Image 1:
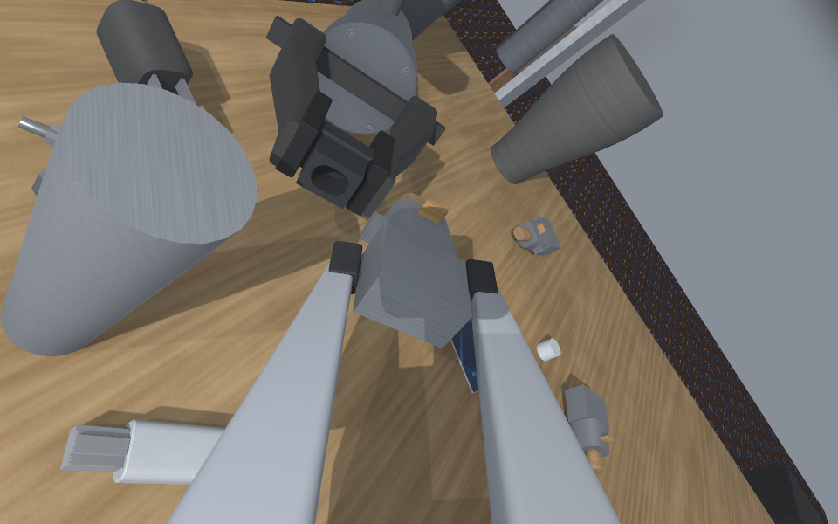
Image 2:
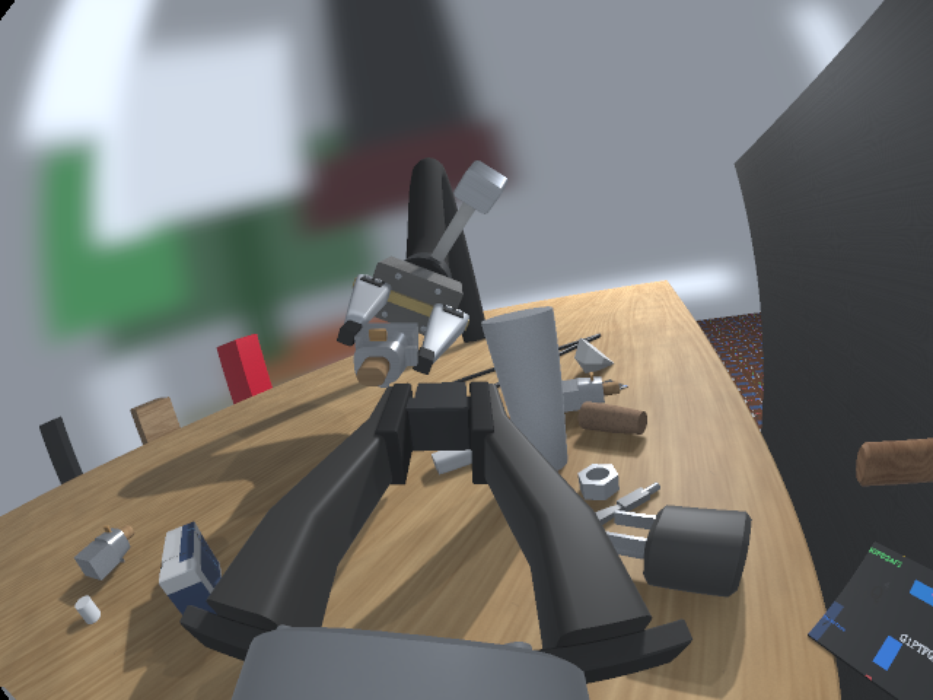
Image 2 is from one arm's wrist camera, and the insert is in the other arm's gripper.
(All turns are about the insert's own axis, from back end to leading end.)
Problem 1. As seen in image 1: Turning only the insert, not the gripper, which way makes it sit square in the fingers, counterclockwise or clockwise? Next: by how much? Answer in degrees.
21° counterclockwise
